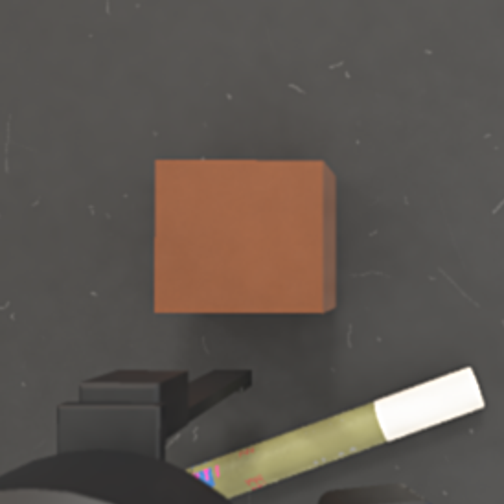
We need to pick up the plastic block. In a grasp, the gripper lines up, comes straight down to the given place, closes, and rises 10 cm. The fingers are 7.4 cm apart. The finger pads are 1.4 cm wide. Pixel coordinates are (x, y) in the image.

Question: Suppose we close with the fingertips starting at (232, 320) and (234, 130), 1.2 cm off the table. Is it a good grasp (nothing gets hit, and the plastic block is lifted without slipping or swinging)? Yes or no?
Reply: Yes
